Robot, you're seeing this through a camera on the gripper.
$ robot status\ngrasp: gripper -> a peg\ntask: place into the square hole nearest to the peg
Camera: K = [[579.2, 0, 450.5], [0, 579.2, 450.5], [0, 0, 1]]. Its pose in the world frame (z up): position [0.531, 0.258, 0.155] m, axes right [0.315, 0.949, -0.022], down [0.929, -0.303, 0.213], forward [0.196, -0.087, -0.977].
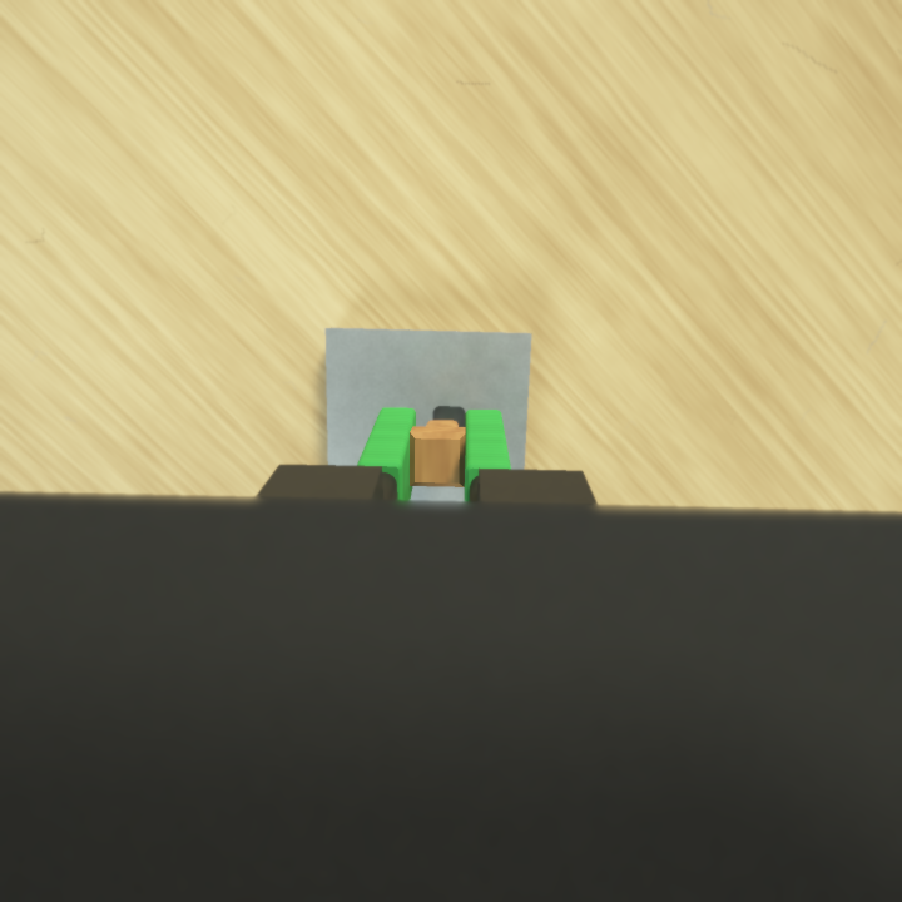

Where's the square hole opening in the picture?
[448, 422]
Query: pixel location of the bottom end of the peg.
[442, 435]
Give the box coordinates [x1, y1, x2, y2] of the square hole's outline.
[432, 405, 465, 438]
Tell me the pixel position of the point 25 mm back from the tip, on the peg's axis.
[437, 459]
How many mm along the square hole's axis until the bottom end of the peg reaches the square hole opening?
Hard to tell when looking along the axis: roughly 9 to 25 mm. A look from the side would help.
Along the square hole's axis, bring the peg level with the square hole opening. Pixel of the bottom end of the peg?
[444, 424]
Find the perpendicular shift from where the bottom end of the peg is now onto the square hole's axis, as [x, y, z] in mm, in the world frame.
[-0.1, 1.2, 0.0]
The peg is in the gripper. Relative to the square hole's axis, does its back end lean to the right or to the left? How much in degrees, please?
0°
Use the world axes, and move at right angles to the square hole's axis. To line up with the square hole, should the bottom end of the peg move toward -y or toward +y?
+y
